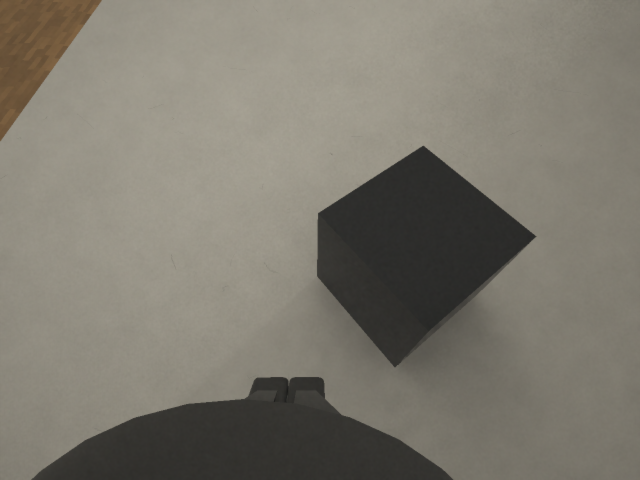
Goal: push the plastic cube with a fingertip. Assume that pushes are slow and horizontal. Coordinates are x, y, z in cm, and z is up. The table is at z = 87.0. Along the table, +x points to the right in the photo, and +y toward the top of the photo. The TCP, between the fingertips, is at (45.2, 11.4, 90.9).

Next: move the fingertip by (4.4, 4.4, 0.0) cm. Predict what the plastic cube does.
It slides, and turns counterclockwise by about 25° (seen from above).

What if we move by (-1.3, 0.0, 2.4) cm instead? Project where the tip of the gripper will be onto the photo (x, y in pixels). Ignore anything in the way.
(228, 379)

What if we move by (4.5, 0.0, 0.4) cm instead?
(443, 391)

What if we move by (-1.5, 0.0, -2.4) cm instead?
(251, 403)

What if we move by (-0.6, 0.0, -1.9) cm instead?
(276, 401)
